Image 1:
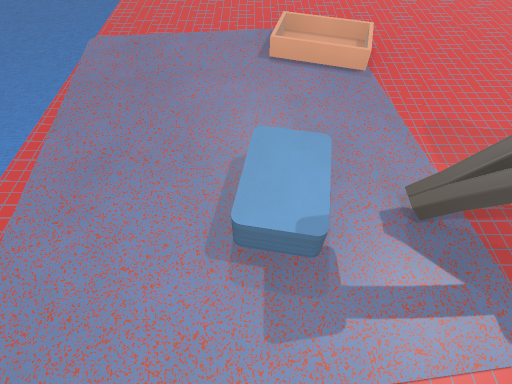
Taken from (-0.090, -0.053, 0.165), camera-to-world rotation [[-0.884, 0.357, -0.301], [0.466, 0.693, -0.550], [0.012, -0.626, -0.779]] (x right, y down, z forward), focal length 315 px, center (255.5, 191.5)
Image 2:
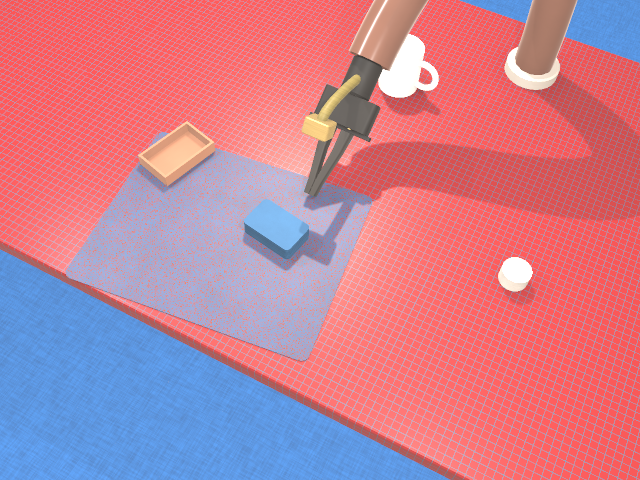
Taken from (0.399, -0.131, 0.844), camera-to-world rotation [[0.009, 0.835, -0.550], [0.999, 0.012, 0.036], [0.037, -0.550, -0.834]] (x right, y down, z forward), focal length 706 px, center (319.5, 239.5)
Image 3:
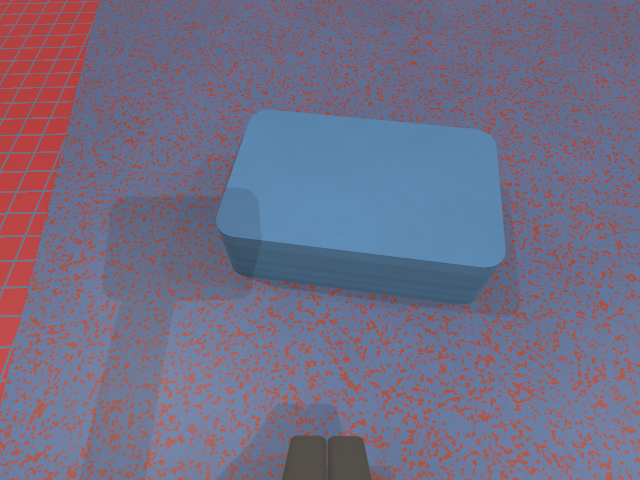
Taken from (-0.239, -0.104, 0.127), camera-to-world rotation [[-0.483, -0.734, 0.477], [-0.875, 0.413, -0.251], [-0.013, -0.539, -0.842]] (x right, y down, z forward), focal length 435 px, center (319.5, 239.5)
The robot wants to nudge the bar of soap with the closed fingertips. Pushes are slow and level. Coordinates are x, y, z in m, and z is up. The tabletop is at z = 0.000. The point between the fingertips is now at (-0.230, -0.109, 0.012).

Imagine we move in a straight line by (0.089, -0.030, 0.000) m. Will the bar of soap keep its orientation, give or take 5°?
No.
